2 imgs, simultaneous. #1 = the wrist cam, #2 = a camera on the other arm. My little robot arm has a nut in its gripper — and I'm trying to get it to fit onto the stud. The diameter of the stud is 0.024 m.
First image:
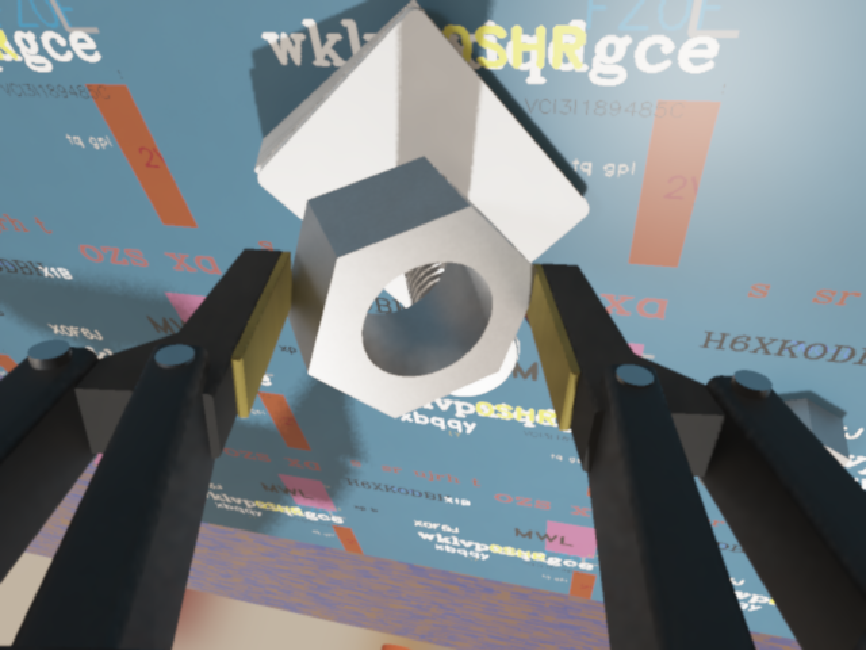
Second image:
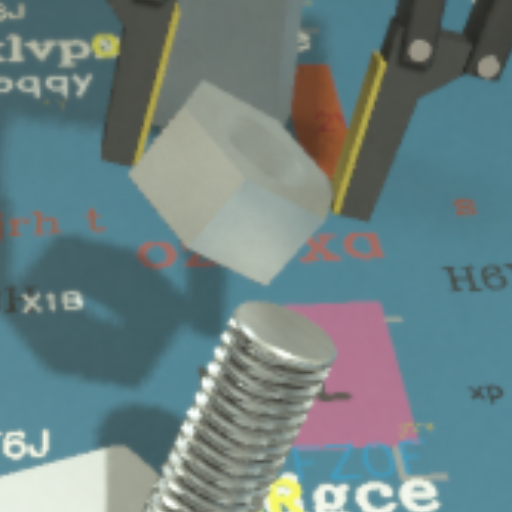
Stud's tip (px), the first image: [470, 358]
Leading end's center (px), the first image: [391, 262]
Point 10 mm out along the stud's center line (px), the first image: [478, 385]
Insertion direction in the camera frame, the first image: [-0.12, -0.53, 0.84]
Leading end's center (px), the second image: [205, 214]
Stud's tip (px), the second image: [286, 329]
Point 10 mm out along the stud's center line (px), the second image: [305, 289]
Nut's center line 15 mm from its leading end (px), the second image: [247, 165]
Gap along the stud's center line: 7.3 mm
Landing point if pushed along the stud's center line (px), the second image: [193, 242]
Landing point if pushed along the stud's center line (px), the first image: [388, 246]
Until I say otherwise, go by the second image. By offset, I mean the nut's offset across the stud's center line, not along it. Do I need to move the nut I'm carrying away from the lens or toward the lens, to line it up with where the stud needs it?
I need to move it toward the lens.
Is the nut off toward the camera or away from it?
away
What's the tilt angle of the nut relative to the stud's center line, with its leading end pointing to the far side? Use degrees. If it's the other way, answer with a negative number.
1
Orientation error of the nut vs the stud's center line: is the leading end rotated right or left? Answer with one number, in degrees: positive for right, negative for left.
-16
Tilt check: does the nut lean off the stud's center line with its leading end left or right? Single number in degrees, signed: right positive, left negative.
-16
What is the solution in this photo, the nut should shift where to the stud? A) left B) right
B
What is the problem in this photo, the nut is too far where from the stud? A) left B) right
A
